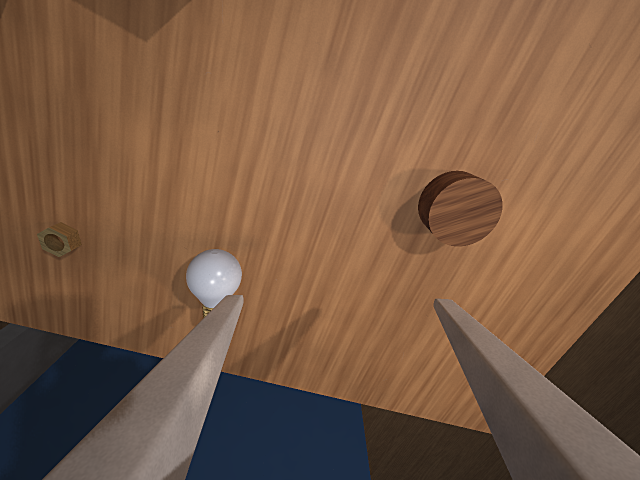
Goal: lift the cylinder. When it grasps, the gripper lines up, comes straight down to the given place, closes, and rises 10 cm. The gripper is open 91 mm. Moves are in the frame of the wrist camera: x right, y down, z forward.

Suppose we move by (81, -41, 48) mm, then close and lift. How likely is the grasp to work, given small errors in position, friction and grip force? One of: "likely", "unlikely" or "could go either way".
could go either way

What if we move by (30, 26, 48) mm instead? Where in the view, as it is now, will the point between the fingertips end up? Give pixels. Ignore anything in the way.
(379, 324)

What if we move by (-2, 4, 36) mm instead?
(331, 294)

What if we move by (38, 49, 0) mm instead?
(418, 403)

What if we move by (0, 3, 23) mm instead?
(335, 297)
